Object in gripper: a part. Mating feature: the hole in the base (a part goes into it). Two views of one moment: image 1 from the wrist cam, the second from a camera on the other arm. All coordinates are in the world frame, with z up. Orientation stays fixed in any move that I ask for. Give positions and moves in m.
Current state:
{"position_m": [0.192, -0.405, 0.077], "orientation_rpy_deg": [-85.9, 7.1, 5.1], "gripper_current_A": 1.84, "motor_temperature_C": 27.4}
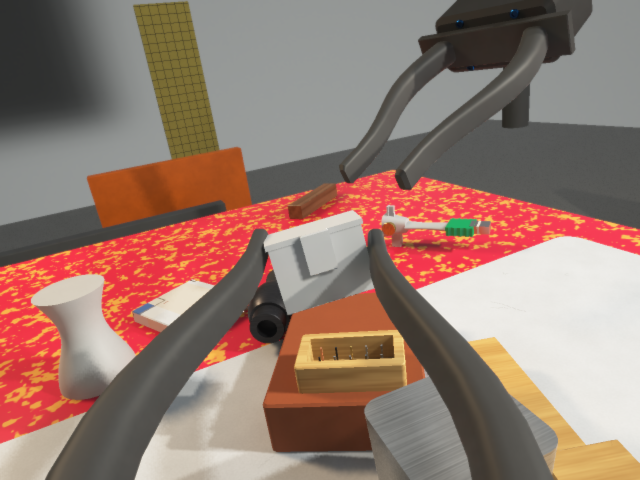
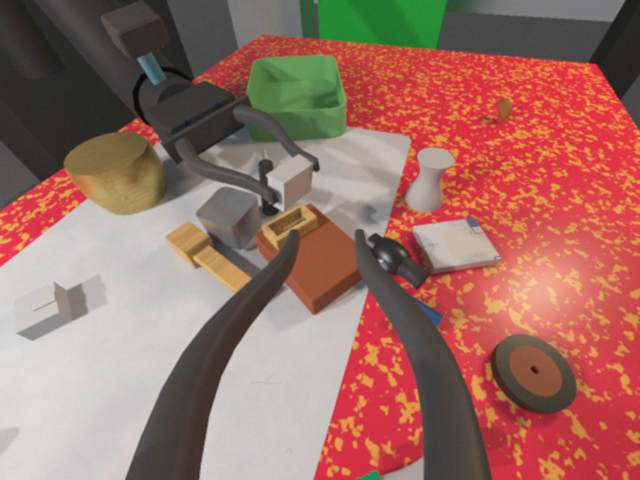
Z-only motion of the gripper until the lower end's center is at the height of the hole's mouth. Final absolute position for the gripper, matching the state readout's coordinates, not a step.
[0.192, -0.405, 0.053]
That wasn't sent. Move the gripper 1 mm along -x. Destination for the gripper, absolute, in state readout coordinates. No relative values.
[0.191, -0.405, 0.077]
